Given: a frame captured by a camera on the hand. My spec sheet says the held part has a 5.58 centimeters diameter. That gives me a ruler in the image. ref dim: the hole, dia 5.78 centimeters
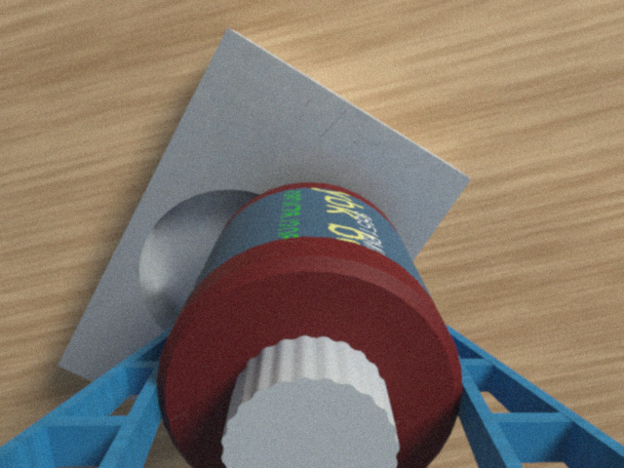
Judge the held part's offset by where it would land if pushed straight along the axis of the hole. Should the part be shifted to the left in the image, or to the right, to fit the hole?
It should be shifted to the left.

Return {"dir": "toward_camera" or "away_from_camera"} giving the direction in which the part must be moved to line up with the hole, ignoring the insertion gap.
{"dir": "away_from_camera"}
